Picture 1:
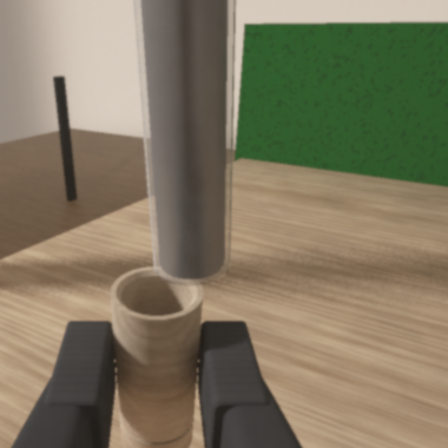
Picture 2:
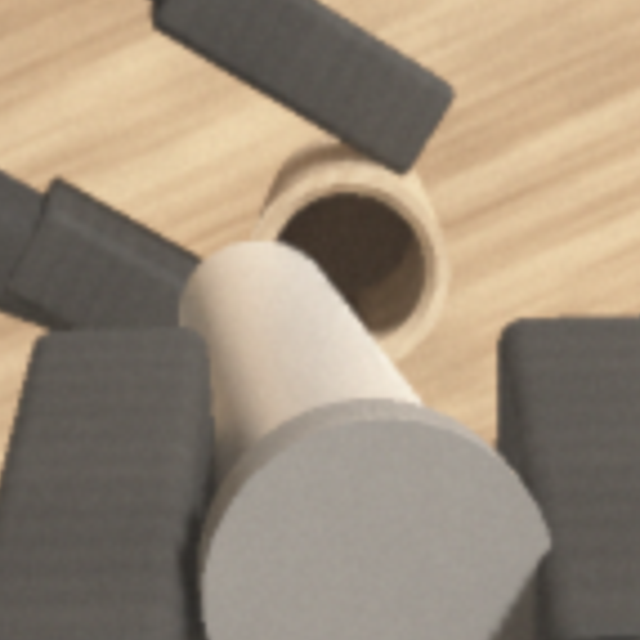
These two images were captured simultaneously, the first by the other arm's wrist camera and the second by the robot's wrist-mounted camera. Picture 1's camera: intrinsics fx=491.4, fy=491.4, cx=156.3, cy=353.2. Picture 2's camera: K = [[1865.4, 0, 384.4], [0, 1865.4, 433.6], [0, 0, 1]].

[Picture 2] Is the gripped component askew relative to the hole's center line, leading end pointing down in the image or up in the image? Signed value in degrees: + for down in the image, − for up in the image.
1
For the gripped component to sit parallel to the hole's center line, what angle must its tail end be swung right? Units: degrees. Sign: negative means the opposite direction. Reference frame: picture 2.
-7
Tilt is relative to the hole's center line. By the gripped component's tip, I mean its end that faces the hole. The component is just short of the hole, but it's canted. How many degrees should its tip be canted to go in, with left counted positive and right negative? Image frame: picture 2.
-7°
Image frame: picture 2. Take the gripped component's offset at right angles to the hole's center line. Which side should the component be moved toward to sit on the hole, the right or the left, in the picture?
right
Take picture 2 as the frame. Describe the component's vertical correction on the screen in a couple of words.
Move it up
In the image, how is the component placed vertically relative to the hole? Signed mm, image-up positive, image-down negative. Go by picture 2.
-3.0 mm
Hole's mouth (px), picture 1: (156, 291)
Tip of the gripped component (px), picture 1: (192, 269)
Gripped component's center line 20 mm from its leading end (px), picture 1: (189, 168)
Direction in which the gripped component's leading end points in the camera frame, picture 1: [0.07, 0.81, 0.59]
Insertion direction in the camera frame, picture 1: [0.00, 0.75, 0.66]
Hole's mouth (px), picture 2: (347, 272)
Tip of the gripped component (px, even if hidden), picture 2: (256, 317)
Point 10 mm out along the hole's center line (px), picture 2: (347, 288)
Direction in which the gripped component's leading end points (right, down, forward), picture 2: [-0.14, -0.22, 0.97]
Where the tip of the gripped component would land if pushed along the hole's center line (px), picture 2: (260, 302)
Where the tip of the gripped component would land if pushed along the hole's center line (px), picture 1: (190, 307)
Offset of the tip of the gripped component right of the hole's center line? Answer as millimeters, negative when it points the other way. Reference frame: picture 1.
7.4
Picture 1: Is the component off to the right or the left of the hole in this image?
The right
